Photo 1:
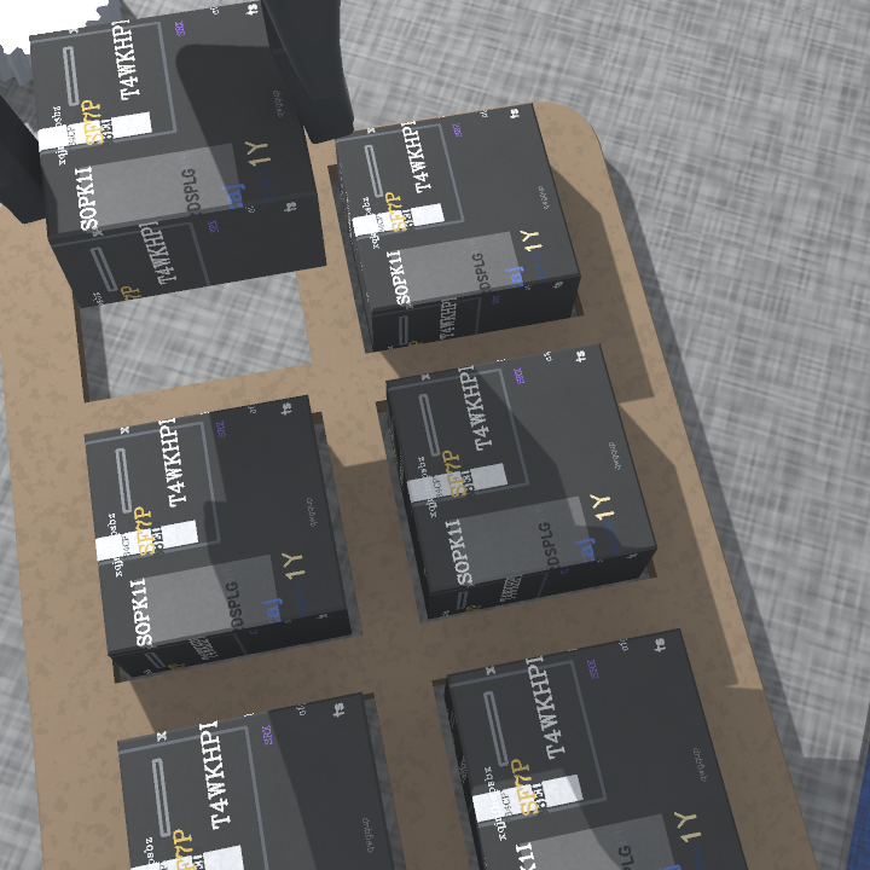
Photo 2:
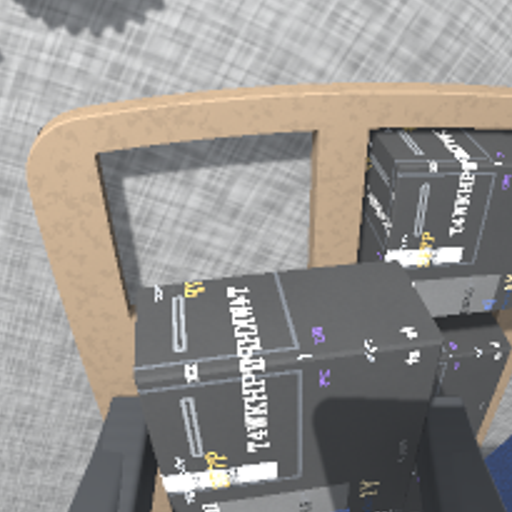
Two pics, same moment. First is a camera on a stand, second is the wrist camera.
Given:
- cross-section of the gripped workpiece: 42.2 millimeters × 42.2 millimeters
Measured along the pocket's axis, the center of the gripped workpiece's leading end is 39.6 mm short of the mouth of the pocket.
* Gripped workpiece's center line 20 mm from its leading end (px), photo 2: [294, 453]
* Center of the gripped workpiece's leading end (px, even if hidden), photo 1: [190, 189]
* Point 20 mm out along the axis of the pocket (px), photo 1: [167, 233]
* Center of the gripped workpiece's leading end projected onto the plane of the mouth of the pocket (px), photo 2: [246, 244]
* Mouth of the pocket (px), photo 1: [184, 283]
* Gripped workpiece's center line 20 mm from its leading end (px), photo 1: [169, 115]
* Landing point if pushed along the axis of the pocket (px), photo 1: [221, 296]
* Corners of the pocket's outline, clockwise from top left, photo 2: [94, 153], [318, 130], [311, 298], [130, 320]
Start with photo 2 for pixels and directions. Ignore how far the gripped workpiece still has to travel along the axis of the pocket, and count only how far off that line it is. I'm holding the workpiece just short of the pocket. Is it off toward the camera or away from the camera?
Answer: It's off away from the camera.
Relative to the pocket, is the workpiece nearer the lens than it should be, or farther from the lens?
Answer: Farther
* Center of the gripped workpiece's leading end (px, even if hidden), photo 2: [273, 367]
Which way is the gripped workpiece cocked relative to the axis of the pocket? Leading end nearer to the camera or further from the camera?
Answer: Further
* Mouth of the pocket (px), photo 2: [214, 231]
